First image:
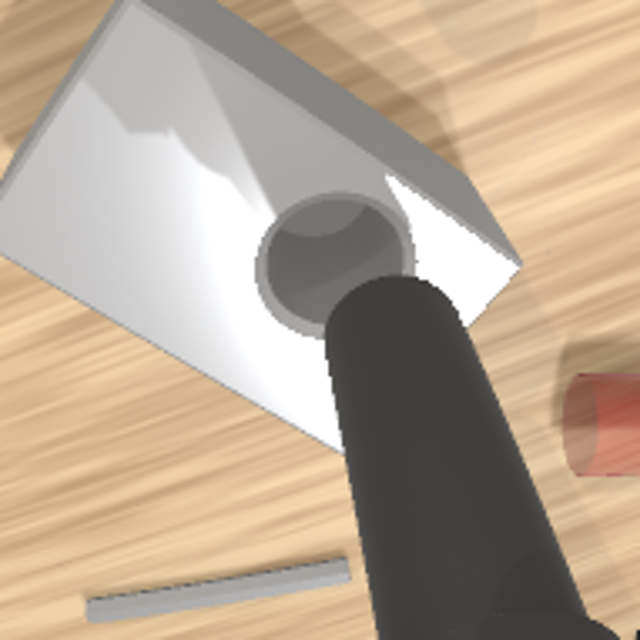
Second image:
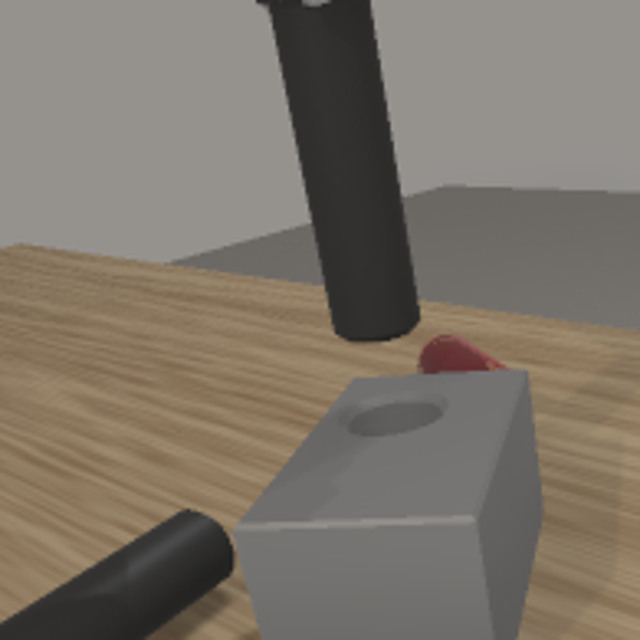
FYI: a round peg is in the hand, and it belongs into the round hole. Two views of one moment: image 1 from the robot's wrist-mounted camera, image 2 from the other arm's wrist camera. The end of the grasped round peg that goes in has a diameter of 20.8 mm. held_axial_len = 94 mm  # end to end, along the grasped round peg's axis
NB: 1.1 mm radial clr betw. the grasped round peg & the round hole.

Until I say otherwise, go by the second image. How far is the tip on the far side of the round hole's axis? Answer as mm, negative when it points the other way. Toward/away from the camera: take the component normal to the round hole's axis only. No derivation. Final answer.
6.5

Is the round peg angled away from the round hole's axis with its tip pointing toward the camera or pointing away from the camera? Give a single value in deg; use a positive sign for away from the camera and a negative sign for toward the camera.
0

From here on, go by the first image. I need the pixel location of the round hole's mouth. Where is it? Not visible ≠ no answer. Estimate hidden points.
(336, 268)

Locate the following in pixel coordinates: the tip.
(391, 331)

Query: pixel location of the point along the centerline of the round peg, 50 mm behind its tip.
(458, 550)

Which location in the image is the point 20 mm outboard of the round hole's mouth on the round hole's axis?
(351, 326)

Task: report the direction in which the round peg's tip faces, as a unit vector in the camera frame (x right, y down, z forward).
[0.01, -0.45, 0.89]

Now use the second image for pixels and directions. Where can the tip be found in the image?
(379, 331)

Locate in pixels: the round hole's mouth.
(393, 412)

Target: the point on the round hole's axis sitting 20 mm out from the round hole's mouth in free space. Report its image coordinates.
(379, 333)

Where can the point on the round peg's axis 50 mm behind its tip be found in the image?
(339, 112)

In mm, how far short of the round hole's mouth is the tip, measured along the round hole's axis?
18.4 mm

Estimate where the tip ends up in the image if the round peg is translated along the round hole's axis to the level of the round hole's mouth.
(391, 402)

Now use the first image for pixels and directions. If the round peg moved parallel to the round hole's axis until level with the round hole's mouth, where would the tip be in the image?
(373, 278)
